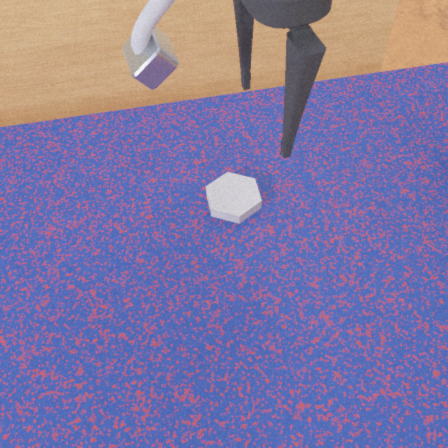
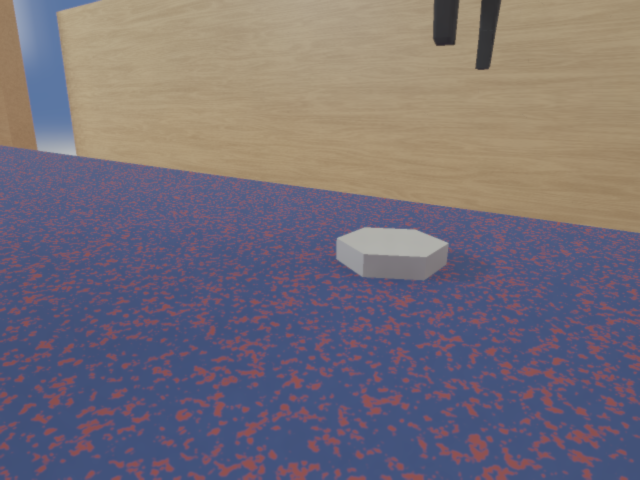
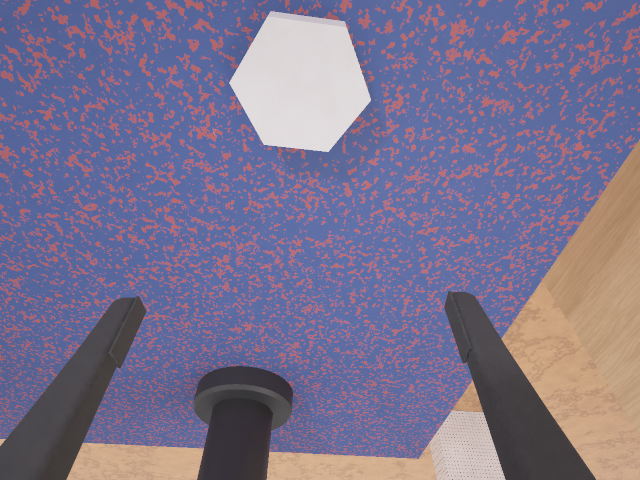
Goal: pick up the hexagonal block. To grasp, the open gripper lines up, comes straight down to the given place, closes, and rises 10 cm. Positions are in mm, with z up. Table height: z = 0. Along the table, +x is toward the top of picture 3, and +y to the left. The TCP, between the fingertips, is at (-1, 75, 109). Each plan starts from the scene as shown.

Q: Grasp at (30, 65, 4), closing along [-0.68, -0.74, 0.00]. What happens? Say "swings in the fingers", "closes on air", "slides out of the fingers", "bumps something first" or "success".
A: success

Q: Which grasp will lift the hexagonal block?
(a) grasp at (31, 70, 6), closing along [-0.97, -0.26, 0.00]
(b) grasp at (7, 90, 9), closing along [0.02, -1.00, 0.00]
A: (a)

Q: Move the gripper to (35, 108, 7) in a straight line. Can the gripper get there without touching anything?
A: No.
